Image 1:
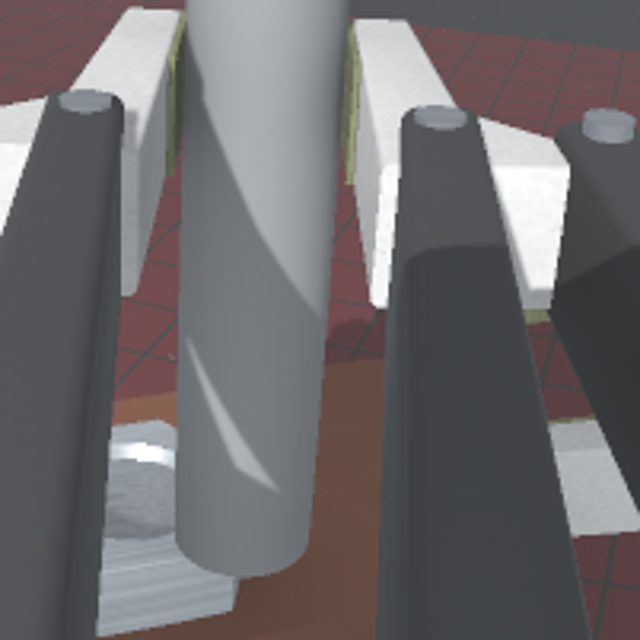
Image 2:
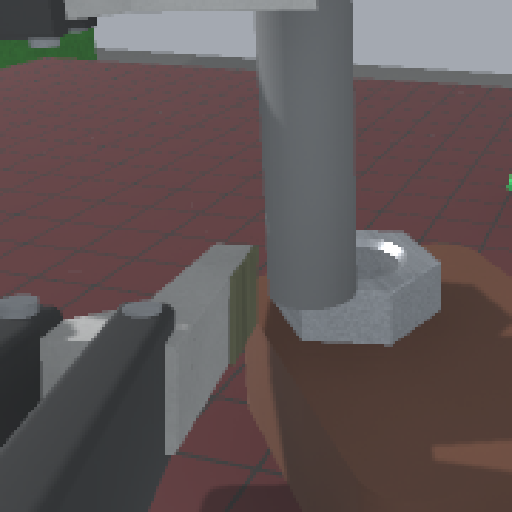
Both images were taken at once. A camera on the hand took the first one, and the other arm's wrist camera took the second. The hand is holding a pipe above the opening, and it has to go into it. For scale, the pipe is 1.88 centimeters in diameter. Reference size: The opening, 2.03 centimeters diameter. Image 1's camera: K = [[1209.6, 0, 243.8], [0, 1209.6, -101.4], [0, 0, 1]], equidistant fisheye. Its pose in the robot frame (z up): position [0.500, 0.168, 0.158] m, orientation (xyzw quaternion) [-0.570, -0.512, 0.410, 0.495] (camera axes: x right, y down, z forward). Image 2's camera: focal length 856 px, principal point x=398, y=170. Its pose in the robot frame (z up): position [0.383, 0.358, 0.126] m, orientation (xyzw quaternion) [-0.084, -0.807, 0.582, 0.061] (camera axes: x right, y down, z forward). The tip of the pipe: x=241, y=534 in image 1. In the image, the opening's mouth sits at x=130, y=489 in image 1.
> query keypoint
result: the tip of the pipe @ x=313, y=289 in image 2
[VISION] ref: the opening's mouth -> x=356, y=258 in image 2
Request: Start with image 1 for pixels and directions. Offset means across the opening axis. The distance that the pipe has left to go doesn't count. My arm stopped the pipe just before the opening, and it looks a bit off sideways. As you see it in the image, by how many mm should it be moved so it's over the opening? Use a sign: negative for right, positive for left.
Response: +16.1 mm
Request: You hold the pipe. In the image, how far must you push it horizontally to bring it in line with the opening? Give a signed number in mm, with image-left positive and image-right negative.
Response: +16.1 mm
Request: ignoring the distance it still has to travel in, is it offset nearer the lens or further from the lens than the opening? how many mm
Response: nearer the lens, 10.0 mm
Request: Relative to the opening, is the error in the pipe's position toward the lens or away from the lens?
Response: Toward the lens
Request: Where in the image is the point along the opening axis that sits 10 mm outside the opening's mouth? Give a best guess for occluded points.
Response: x=130, y=436
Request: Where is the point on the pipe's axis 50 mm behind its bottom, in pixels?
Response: x=257, y=222
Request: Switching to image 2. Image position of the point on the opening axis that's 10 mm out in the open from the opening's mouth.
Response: x=355, y=218
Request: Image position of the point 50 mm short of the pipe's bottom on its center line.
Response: x=305, y=59
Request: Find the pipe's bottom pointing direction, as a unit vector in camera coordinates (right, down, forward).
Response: [0.00, 0.95, 0.32]
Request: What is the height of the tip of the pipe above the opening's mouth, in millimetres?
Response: 0.2 mm
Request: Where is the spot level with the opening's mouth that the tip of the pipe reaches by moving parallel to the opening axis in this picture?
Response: x=313, y=290
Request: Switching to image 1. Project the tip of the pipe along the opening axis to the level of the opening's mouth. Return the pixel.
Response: x=241, y=535
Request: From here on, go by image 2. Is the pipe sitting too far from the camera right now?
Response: No
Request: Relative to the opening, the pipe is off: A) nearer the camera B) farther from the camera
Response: A
